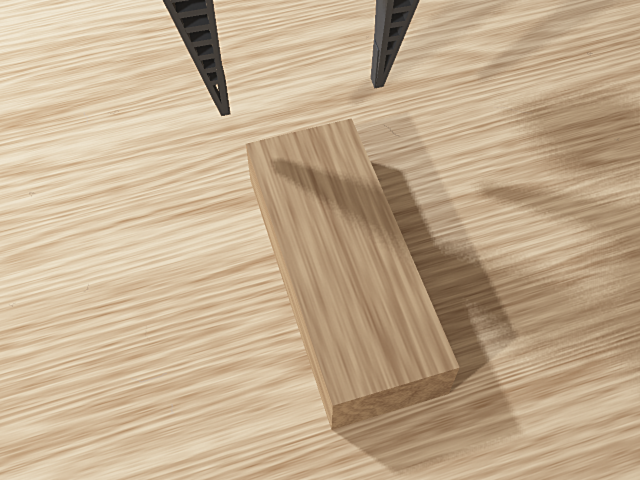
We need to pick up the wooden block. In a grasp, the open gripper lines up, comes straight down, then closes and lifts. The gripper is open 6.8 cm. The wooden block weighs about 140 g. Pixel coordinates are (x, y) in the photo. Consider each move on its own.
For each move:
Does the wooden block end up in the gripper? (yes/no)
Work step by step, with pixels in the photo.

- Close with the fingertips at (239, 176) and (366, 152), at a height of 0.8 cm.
Way in: clear.
The fingers overlap it by 2.4 cm from their tips.
Width at the pads: 5.4 cm
Once gripped, the pads press on it head-on.
Weight: about 140 g
Center of mass: (342, 262), 6.8 cm horizontally from the middle of where it's gripped
The pads can hold that.
Answer: yes

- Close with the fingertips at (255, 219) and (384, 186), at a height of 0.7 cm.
Way in: clear.
The fingers overlap it by 2.4 cm from their tips.
Width at the pads: 5.4 cm
Once gripped, the pads press on it head-on.
Weight: about 140 g
Center of mass: (342, 262), 4.1 cm horizontally from the middle of where it's gripped
The pads can hold that.
Answer: yes

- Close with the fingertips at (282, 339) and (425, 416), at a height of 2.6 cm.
Way in: clear.
The fingers overlap it by 0.5 cm from their tips.
They meet a corner or a slope.
That's too steep for friction to hold.
Answer: no

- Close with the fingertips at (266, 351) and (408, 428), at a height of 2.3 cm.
Way in: clear.
The fingers overlap it by 0.8 cm from their tips.
They meet a corner or a slope.
That's too steep for friction to hold.
Answer: no

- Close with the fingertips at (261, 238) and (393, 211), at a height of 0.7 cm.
Way in: clear.
The fingers overlap it by 2.4 cm from their tips.
Width at the pads: 5.4 cm
Once gripped, the pads press on it head-on.
Weight: about 140 g
Center of mass: (342, 262), 2.7 cm horizontally from the middle of where it's gripped
The pads can hold that.
Answer: yes

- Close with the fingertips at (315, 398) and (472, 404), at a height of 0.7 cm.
Way in: clear.
The fingers overlap it by 2.4 cm from their tips.
They meet a corner or a slope.
That's too steep for friction to hold.
Answer: no

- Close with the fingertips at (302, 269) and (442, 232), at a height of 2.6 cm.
Way in: a finger hits the wooden block at (299, 258).
Answer: no

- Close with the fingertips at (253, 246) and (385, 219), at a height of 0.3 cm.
Way in: clear.
The fingers overlap it by 2.8 cm from their tips.
Width at the pads: 5.5 cm
Once gripped, the pads press on it about 5° from head-on.
Weight: about 140 g
Center of mass: (342, 262), 2.6 cm horizontally from the middle of where it's gripped
The pads can hold that.
Answer: yes
